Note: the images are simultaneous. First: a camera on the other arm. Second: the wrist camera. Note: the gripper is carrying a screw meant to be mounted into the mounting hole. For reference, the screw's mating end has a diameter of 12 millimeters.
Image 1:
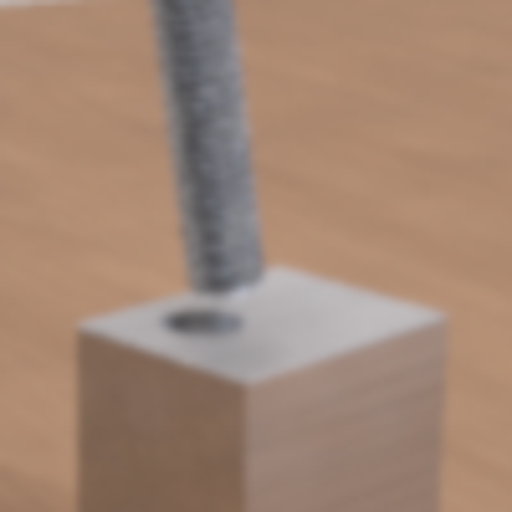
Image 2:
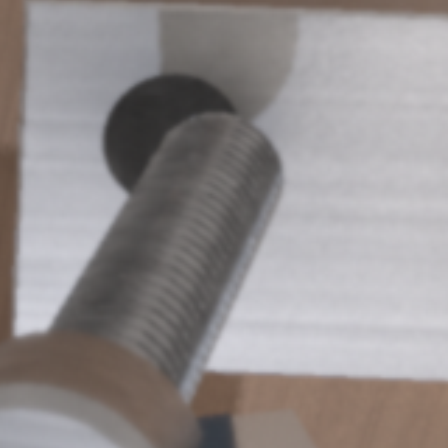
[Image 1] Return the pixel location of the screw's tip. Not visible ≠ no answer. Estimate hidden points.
(226, 280)
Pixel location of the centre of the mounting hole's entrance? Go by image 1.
(202, 322)
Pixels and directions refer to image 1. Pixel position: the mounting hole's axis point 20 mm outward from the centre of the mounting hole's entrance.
(204, 191)
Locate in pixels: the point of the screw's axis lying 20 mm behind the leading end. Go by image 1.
(211, 160)
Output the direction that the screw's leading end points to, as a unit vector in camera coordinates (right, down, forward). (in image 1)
[0.13, 0.83, 0.54]
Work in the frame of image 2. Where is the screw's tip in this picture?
(219, 173)
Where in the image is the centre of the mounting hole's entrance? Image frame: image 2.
(172, 141)
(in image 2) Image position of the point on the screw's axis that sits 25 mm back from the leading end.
(162, 282)
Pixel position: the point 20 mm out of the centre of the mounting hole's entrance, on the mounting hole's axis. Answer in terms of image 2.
(185, 210)
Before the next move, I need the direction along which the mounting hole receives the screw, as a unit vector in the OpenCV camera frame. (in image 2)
[0.03, -0.34, 0.94]
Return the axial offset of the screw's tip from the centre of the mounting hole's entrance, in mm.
5.9
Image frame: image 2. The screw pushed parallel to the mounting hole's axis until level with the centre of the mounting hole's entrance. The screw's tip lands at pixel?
(215, 154)
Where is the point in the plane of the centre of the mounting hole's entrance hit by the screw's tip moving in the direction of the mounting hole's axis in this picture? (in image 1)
(226, 318)
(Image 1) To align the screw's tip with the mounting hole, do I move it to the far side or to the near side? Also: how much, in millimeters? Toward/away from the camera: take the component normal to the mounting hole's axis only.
2.1 mm to the near side
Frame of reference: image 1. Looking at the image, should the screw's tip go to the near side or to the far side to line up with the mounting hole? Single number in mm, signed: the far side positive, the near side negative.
-2.1
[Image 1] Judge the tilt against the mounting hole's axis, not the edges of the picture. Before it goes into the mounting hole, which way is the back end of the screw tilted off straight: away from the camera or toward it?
The back end is tilted 13.0° toward the camera.
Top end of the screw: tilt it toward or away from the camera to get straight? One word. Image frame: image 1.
away
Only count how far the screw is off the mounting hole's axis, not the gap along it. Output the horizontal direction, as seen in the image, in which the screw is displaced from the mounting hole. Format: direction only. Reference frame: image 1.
right
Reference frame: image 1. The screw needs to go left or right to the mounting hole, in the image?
Left
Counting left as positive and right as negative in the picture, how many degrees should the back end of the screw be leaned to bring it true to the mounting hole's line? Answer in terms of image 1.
-7.0°
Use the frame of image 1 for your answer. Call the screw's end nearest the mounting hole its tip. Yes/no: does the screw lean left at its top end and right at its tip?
yes
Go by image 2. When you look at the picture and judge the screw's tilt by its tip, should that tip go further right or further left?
The tip should go further left.
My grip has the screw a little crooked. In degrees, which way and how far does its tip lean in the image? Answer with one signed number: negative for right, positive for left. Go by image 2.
-14.7°
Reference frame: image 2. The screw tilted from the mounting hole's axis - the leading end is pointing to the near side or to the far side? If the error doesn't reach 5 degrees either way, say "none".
none
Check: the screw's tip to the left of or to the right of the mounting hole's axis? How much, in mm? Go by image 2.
3.5 mm right
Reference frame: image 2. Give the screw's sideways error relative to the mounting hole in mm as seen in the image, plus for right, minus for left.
+3.5 mm
